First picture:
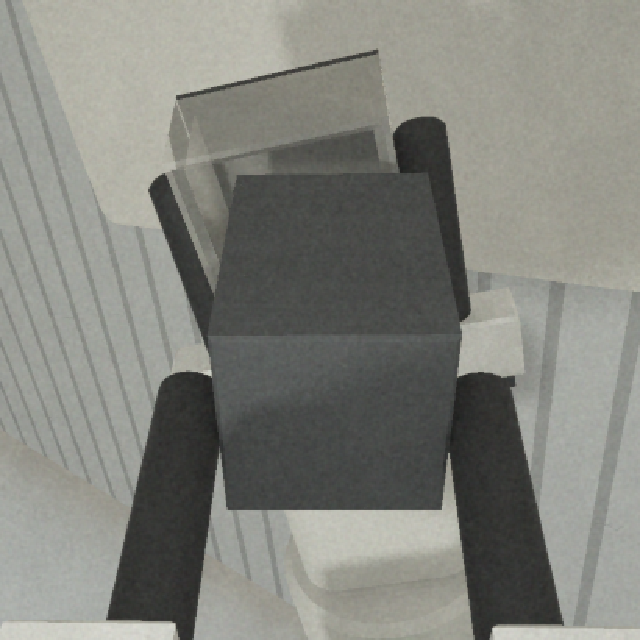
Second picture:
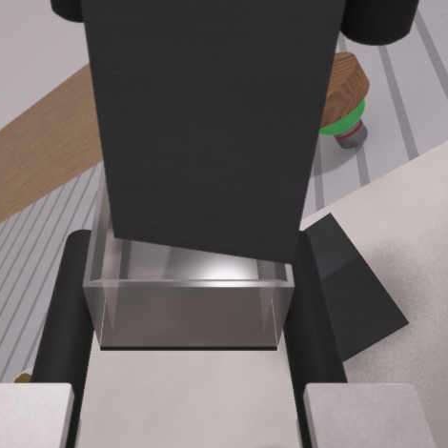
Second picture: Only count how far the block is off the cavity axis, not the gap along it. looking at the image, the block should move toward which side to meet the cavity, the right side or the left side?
the left side

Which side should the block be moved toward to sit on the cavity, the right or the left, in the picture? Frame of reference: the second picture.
left

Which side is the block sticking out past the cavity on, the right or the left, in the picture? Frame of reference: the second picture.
right

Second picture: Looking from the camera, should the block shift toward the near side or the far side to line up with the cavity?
Far side

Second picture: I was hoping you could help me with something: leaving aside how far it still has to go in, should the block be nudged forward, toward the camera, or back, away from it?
back

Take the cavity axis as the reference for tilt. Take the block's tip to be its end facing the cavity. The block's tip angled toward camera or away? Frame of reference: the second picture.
toward

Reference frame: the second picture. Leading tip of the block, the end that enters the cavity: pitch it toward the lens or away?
Away

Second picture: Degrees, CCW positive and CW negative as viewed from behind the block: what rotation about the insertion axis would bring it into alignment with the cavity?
12.0°

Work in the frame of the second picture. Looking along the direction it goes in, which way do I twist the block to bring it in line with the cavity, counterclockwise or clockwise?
Twist it 12.0° counterclockwise.

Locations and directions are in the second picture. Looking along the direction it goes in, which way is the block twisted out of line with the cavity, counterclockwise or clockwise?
It's twisted 12.0° clockwise out of line.
